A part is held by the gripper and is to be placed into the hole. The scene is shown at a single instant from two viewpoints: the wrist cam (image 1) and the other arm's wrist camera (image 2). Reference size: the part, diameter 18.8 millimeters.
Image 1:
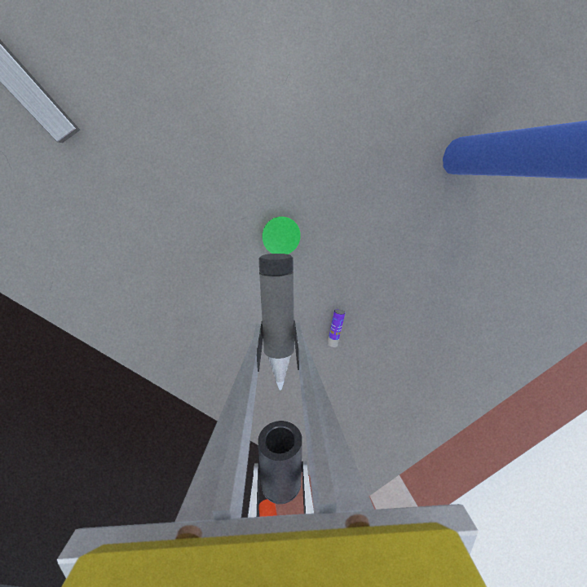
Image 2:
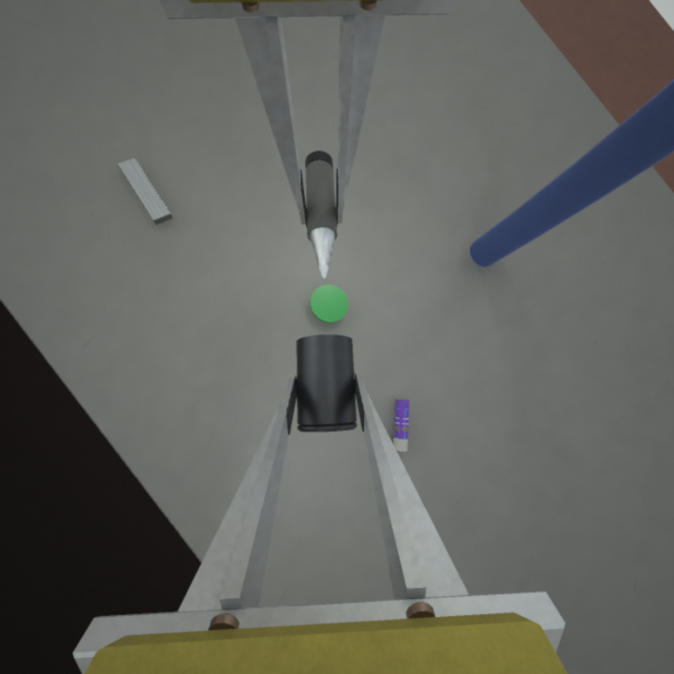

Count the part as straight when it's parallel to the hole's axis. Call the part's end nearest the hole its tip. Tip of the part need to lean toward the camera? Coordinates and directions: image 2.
No
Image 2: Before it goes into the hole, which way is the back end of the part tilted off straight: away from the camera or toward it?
The back end is tilted 2.9° away from the camera.
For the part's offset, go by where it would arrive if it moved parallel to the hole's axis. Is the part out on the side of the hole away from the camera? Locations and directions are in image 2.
Yes
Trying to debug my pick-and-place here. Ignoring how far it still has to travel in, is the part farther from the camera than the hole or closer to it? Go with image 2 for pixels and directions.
Farther
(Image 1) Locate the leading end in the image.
[280, 388]
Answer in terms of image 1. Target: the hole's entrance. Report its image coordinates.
[280, 439]
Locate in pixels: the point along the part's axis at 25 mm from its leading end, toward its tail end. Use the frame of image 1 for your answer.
[279, 356]
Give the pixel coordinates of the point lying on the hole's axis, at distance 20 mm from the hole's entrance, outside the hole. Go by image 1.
[279, 417]
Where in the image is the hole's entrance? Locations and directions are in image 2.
[324, 341]
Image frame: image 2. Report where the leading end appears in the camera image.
[324, 278]
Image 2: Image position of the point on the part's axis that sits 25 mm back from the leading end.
[322, 242]
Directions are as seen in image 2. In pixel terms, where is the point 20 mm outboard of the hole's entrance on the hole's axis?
[323, 306]
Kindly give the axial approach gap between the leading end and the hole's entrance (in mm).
39.8
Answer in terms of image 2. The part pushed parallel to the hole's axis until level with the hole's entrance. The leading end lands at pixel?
[326, 343]
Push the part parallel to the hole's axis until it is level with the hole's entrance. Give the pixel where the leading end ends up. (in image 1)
[281, 432]
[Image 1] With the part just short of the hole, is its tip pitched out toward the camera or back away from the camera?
Out toward the camera
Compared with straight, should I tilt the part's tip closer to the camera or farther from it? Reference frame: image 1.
Farther from the camera.
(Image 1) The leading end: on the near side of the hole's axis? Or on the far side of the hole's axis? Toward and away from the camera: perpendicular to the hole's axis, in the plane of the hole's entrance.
far side
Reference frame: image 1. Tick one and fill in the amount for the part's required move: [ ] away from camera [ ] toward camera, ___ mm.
Toward camera, 5.2 mm
